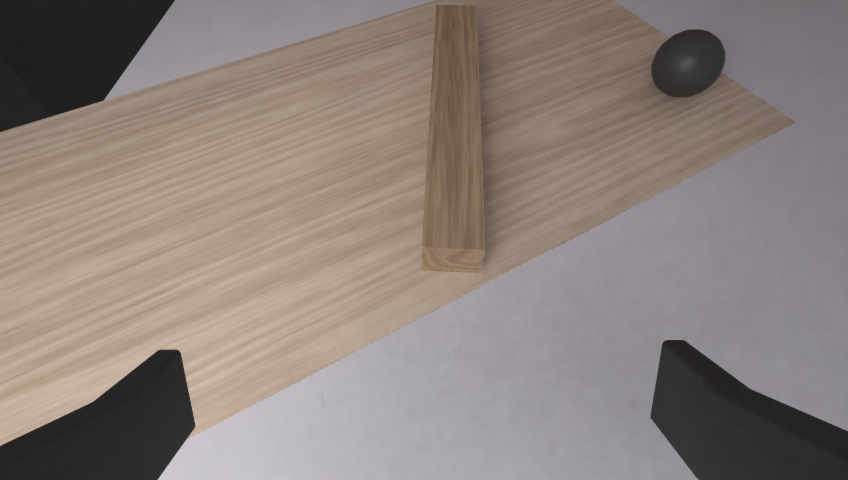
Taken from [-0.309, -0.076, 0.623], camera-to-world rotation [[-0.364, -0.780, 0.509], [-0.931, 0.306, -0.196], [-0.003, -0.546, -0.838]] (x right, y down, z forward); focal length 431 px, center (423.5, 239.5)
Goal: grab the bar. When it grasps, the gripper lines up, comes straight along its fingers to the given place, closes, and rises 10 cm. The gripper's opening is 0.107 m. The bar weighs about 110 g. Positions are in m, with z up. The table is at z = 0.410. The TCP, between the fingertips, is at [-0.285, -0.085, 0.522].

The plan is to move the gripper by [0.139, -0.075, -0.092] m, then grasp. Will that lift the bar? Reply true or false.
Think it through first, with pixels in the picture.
Open fingertips: [367, 162] and [543, 160]
Their height above the table: 0.020 m
Way in: clear.
The fingers overlap it by 0.020 m from their tips.
Width at the pads: 0.033 m
Once gripped, the pads press on it head-on.
Weight: about 110 g
Center of mass: [454, 114]
The pads can hold that.
Answer: true

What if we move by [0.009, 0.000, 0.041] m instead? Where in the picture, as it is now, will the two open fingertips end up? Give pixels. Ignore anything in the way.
[62, 270] and [737, 259]

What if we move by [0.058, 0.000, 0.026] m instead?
[119, 137] and [554, 131]

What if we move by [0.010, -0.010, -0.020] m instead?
[253, 361] and [630, 353]

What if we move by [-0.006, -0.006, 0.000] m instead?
[216, 407] and [694, 398]

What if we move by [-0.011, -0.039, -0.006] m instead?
[370, 378] and [805, 369]

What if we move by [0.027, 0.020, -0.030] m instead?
[158, 355] and [505, 349]

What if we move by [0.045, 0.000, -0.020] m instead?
[205, 271] and [539, 266]
